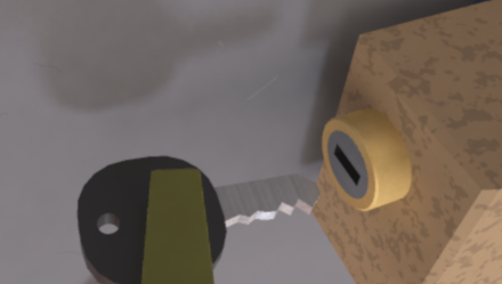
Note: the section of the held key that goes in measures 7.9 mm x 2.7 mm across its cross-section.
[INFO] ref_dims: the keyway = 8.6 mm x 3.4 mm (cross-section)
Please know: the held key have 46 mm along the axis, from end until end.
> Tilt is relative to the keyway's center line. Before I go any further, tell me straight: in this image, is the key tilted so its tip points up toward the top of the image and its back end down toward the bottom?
No
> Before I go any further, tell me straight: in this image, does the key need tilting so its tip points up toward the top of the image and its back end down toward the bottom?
Yes
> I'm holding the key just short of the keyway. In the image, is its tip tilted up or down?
Down
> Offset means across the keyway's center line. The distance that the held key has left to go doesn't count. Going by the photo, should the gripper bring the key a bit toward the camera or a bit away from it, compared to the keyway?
A bit toward the camera, 2.0 mm.
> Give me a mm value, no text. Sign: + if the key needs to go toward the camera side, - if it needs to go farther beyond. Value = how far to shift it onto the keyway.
2.0
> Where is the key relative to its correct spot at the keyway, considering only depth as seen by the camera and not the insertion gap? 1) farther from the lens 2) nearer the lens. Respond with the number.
1
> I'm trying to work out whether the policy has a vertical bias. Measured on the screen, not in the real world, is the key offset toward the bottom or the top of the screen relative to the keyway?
Bottom
